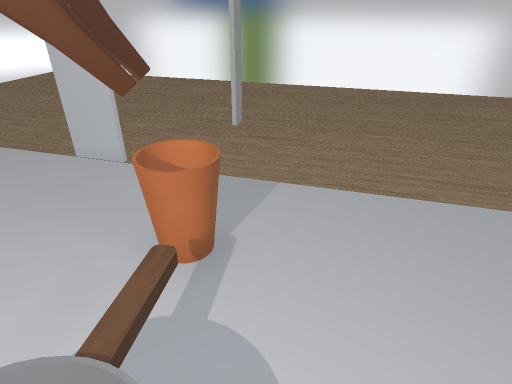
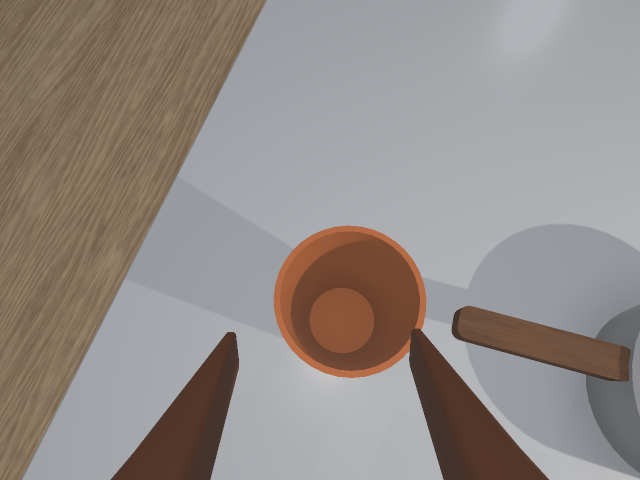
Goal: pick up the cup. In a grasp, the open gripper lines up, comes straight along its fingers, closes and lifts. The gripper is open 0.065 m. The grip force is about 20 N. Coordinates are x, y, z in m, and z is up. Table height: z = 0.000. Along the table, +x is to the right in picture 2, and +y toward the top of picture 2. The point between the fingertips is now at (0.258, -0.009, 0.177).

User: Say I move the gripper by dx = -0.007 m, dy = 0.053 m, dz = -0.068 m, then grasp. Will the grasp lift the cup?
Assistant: Yes.

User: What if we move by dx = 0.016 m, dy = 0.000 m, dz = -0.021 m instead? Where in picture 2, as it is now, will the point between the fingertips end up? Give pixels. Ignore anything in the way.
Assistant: (360, 349)

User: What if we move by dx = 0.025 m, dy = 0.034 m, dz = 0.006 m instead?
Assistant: (389, 256)

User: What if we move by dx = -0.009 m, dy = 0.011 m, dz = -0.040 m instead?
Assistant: (304, 327)

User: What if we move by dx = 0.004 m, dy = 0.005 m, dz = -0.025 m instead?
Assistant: (332, 337)

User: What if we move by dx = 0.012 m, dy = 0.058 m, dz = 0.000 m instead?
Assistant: (353, 203)

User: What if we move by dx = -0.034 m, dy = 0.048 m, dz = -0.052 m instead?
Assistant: (258, 259)

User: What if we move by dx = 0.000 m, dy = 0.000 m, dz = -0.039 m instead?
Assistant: (323, 351)
